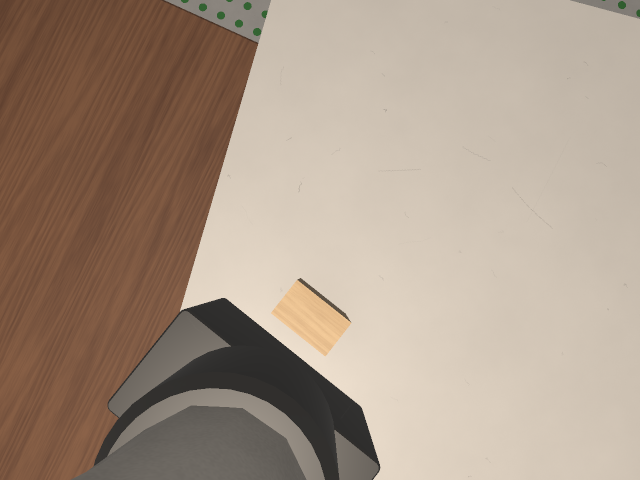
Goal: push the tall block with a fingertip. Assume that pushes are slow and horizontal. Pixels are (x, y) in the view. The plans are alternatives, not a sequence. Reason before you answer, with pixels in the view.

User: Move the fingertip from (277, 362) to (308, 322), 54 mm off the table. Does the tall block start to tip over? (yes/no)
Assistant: Center of mass: (311, 313)
The push is 54 mm up, and the edge of the base is 13 mm past the center of mass.
Tipping takes table friction over about 0.2, and most tables have more.
Answer: yes

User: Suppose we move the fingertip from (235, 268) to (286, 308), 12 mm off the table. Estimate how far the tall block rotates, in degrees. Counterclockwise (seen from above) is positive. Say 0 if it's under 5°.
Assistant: Center of mass: (311, 313)
Looking along the push, its line passes 10 mm right of the center of mass.
Pushing on the right turns it counterclockwise.
Answer: 28
